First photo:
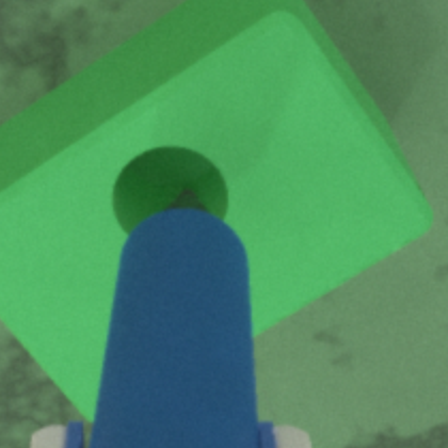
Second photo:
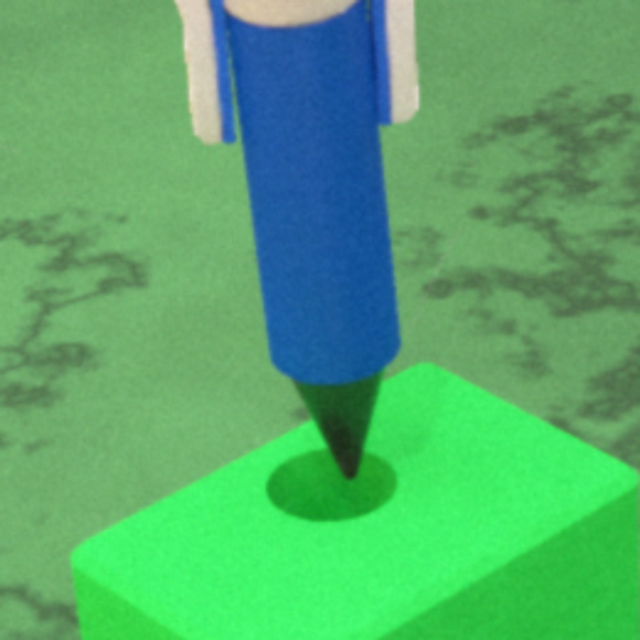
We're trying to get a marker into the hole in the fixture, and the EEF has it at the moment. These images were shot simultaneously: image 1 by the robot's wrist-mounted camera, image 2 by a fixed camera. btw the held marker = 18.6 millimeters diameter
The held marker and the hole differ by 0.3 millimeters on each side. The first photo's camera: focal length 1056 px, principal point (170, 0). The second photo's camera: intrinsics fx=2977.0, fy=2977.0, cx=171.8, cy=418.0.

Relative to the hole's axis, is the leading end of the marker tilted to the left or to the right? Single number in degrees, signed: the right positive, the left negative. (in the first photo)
2
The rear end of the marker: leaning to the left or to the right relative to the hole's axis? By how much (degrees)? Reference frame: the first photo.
left, 2°
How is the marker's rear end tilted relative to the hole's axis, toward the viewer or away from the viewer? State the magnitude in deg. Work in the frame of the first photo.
away, 1°
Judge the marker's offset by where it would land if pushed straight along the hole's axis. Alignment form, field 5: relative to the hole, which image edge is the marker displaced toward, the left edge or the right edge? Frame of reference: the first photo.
Right edge
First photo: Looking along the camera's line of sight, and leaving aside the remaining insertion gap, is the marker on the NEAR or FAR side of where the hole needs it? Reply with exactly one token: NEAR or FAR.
NEAR
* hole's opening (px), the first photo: (170, 199)
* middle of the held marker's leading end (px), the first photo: (187, 193)
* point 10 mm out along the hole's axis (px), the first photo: (170, 229)
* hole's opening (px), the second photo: (331, 484)
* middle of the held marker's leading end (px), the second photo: (350, 476)
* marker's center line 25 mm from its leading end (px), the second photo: (333, 331)
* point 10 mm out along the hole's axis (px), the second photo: (327, 426)
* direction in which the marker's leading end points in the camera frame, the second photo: [0.13, 0.82, 0.55]
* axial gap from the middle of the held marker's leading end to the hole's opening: 0 mm
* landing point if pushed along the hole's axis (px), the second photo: (350, 477)
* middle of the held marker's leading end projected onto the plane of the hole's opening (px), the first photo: (187, 193)
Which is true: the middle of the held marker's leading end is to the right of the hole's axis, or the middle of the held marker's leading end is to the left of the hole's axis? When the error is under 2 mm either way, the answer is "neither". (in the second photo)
right
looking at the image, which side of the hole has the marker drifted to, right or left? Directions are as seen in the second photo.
right
